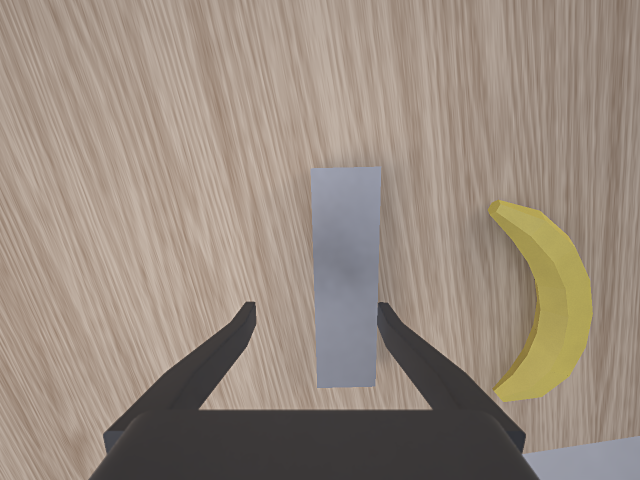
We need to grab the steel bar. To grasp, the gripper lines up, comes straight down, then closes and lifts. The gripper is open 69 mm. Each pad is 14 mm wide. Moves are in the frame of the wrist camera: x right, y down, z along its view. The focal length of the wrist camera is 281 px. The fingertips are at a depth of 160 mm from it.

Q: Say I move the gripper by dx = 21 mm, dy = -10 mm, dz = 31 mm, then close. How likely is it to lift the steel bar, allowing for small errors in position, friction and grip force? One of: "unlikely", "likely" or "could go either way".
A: could go either way
